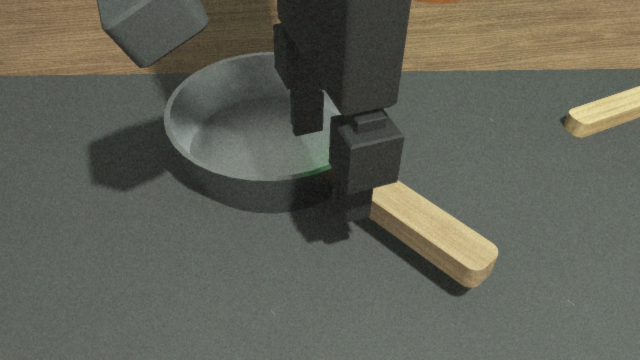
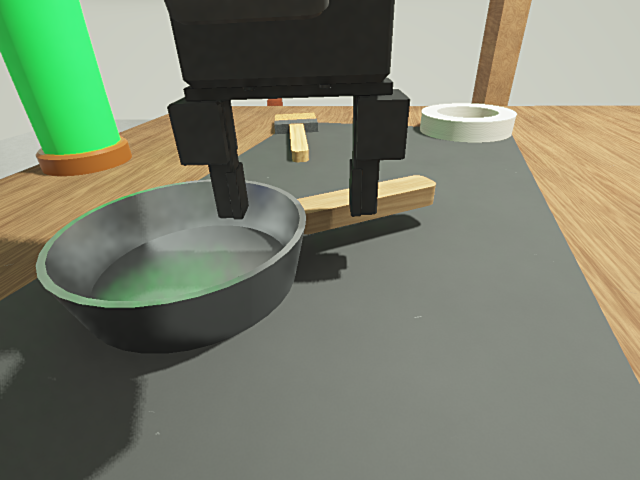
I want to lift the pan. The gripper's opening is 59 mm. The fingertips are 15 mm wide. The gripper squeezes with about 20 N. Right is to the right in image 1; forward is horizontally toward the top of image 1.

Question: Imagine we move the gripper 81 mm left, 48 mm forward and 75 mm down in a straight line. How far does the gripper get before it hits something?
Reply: About 42 mm
